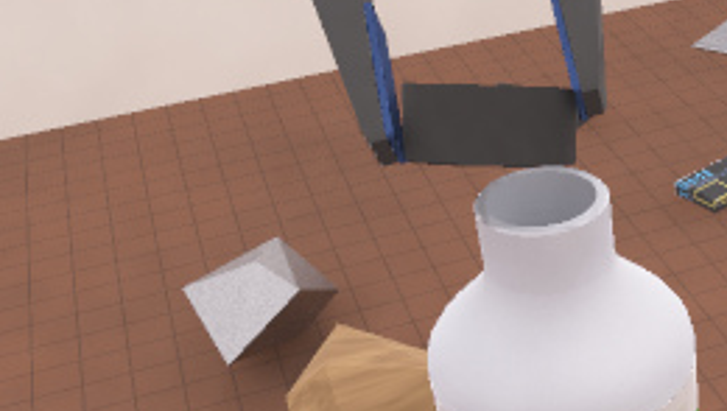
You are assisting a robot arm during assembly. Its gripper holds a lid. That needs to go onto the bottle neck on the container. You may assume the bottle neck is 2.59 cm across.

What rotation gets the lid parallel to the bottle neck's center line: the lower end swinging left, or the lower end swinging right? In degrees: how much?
right, 8.1°
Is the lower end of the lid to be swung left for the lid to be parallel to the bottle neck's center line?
no
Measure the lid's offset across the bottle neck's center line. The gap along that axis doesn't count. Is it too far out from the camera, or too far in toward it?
Too far in toward the camera, 2.2 mm.
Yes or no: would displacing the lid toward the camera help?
No
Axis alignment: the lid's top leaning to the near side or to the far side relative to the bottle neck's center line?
far side
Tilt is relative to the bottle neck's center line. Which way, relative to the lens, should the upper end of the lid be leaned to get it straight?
Toward the lens
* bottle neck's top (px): (541, 197)
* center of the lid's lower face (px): (490, 162)
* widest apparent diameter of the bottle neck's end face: 130 px
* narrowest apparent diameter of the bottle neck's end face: 64 px
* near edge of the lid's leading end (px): (495, 167)
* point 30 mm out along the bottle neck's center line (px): (520, 46)
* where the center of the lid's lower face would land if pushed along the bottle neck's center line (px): (498, 209)
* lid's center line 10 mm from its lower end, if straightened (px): (482, 111)
